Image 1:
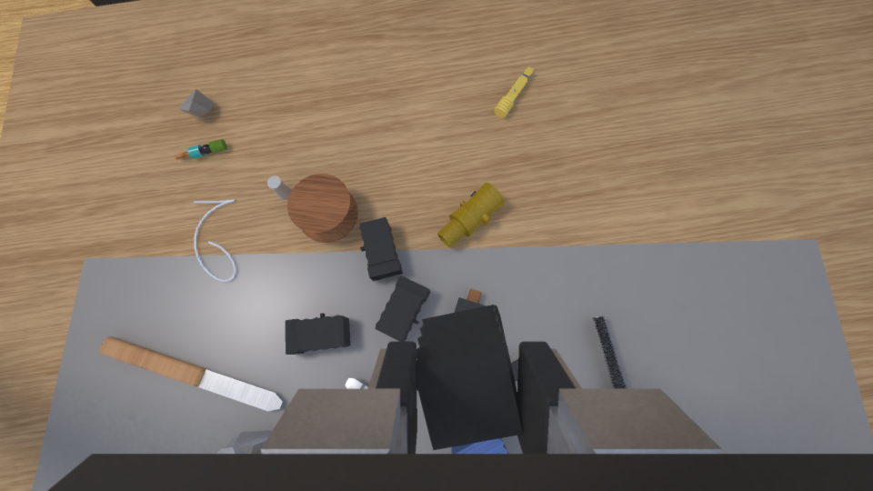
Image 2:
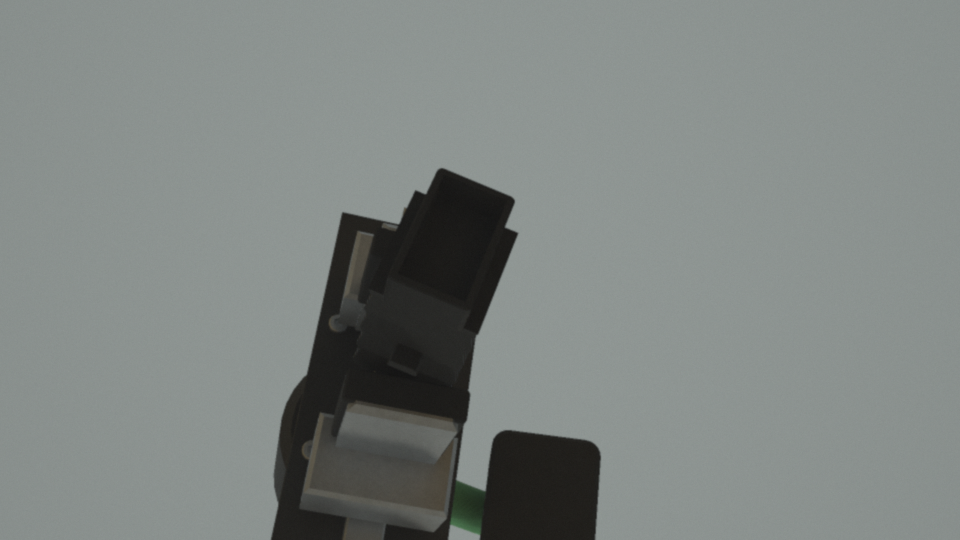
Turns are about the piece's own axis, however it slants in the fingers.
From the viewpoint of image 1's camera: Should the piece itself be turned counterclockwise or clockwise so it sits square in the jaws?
clockwise
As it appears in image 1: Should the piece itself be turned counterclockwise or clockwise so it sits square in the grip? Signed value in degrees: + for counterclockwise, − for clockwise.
-13
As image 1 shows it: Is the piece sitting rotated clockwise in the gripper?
no
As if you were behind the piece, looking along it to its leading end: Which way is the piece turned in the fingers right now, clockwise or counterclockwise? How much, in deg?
13° counterclockwise
